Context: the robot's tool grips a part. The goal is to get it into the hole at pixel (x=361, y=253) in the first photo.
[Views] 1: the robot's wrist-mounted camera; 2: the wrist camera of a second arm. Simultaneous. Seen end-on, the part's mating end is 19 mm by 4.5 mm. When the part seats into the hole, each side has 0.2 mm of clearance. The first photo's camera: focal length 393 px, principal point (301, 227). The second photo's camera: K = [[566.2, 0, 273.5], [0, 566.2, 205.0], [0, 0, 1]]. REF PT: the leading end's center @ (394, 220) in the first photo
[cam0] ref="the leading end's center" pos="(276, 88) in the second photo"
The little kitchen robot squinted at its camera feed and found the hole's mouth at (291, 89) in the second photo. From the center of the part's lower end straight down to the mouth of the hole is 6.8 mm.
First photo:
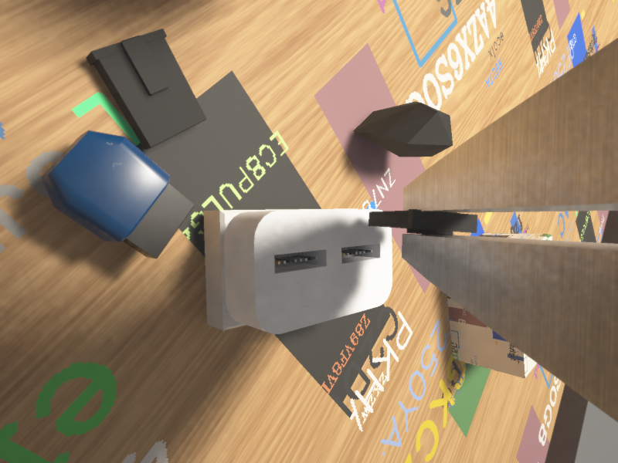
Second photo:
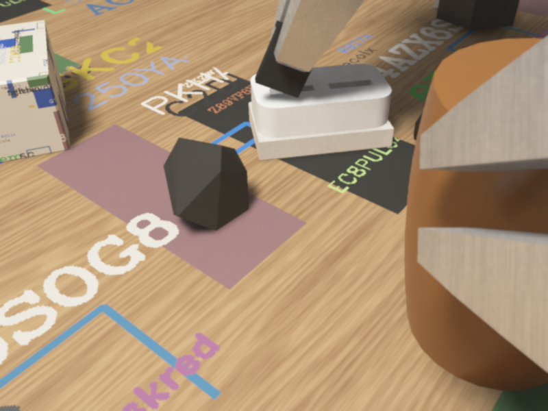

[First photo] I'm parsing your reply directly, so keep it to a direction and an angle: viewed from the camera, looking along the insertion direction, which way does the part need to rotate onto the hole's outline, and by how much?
counterclockwise 5°
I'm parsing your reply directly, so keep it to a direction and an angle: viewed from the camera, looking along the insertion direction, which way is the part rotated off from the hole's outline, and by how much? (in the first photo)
clockwise 5°
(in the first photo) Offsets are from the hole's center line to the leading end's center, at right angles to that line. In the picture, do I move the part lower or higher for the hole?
Move it lower in the picture.
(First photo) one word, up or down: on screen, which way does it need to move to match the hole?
down
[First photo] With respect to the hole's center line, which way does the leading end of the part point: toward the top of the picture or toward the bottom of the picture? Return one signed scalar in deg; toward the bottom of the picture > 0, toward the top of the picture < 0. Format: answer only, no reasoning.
-2
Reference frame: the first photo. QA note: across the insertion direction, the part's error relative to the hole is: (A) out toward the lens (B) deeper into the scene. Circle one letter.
B
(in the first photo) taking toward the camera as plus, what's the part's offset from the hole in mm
-7.6 mm
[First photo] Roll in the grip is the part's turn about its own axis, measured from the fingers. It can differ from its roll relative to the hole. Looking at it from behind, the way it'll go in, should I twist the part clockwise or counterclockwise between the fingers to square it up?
counterclockwise
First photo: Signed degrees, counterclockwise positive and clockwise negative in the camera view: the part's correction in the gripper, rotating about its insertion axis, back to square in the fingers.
3°
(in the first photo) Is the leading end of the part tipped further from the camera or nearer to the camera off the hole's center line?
further
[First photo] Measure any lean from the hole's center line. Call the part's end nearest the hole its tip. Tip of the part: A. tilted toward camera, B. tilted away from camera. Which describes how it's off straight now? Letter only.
B
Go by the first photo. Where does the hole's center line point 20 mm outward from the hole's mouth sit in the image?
(416, 257)
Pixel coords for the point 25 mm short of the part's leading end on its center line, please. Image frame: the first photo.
(445, 221)
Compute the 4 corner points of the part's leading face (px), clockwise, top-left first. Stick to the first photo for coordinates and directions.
(368, 211), (419, 216), (419, 229), (367, 225)
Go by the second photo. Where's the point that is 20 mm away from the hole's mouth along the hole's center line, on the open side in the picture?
(292, 45)
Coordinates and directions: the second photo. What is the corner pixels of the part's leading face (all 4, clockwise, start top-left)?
(254, 78), (296, 93), (298, 98), (254, 83)
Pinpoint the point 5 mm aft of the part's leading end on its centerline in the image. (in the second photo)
(281, 77)
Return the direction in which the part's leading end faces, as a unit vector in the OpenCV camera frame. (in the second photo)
[-0.39, 0.75, 0.54]
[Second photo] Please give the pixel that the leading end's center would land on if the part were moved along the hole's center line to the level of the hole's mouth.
(276, 103)
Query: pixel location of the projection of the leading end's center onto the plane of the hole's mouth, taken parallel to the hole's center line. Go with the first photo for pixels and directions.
(377, 220)
